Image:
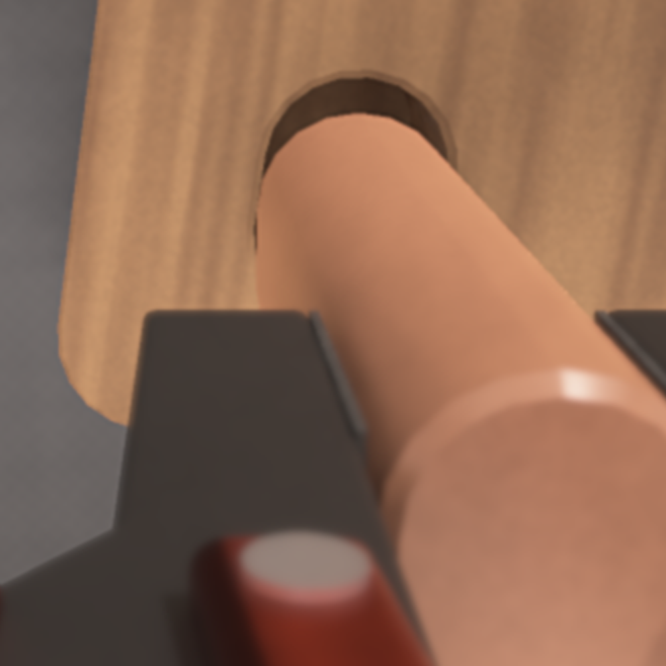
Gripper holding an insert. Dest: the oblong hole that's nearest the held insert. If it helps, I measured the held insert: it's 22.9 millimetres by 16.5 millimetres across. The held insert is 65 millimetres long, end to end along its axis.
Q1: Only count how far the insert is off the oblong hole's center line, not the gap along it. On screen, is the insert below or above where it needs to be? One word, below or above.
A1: below

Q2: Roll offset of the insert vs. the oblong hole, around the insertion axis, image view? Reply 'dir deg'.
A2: ccw 7.1

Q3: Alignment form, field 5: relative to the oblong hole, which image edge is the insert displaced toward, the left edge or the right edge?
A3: Left edge

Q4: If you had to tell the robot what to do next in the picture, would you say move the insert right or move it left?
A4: I'd say move it right.

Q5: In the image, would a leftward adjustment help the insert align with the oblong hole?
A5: No
